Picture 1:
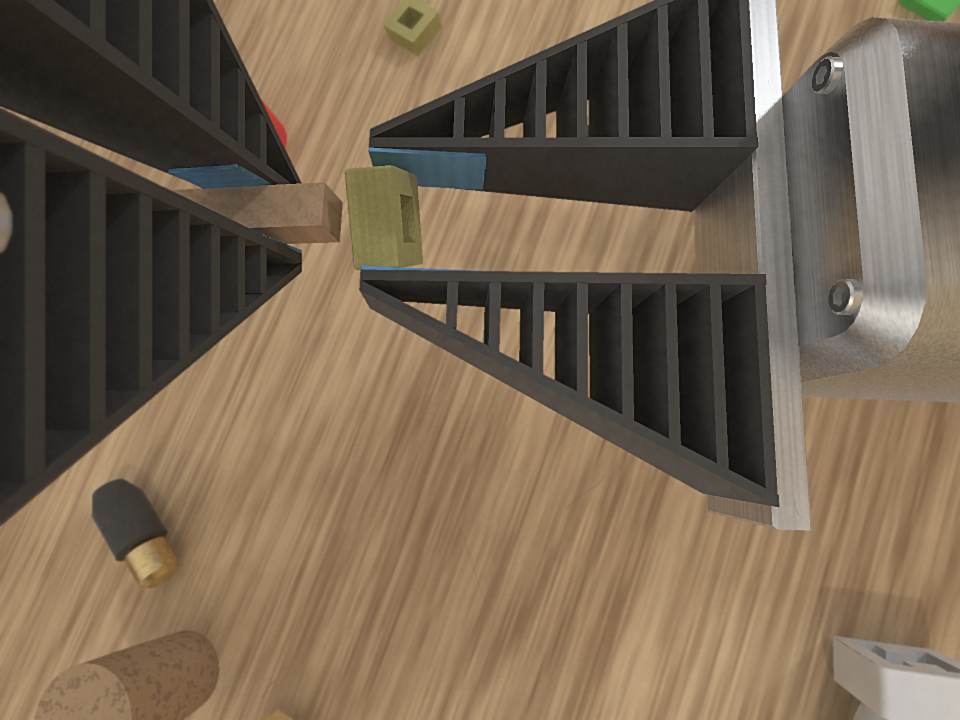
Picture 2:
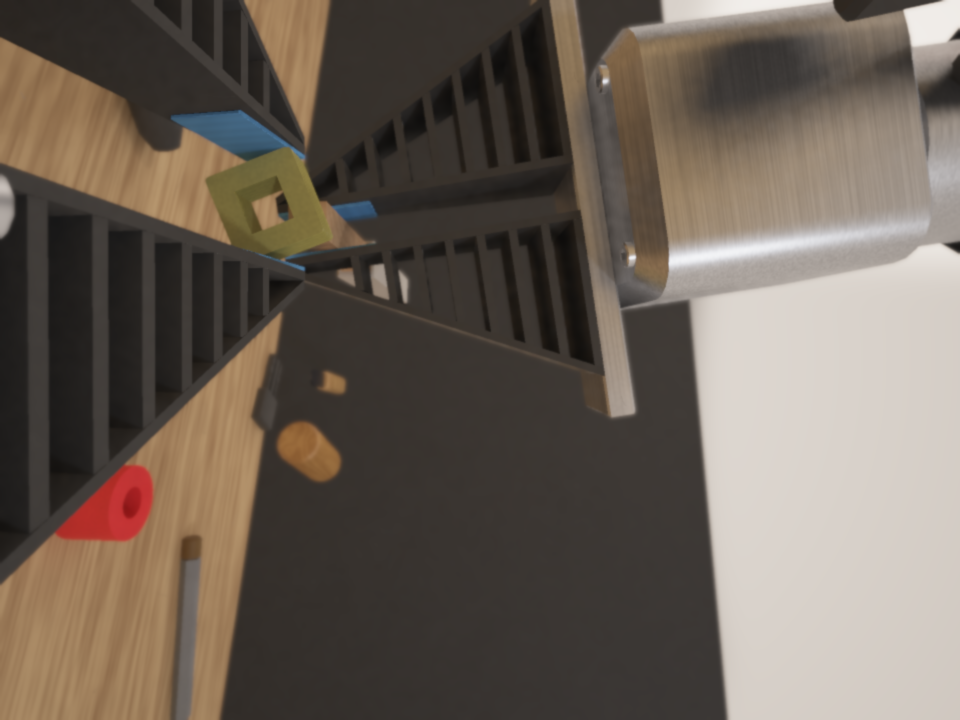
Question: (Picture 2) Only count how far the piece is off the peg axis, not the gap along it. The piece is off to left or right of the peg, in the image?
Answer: Left

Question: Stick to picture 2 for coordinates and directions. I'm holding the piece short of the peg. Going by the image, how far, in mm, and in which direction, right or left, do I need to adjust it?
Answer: 4 mm, right

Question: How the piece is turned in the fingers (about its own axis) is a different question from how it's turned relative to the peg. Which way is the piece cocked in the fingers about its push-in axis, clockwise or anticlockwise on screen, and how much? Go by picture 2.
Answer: anticlockwise, 22°

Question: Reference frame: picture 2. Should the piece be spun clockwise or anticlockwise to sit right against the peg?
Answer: clockwise
